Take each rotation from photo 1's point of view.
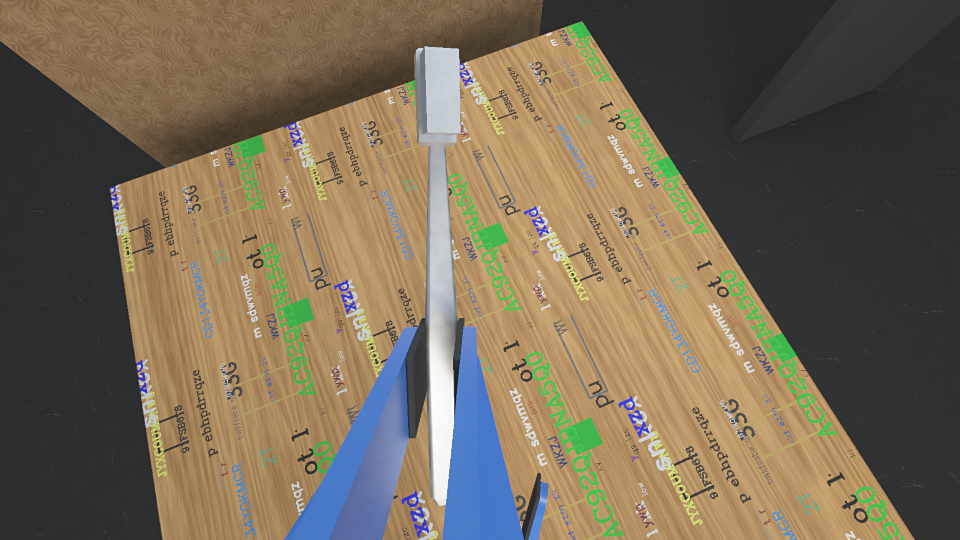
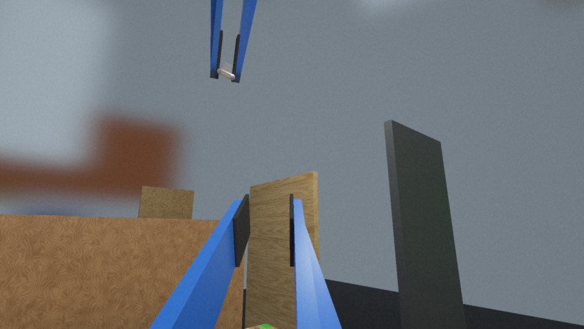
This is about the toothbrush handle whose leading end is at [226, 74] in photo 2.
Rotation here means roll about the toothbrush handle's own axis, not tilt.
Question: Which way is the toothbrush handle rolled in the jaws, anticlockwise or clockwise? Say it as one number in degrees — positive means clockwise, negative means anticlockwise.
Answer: -15.4
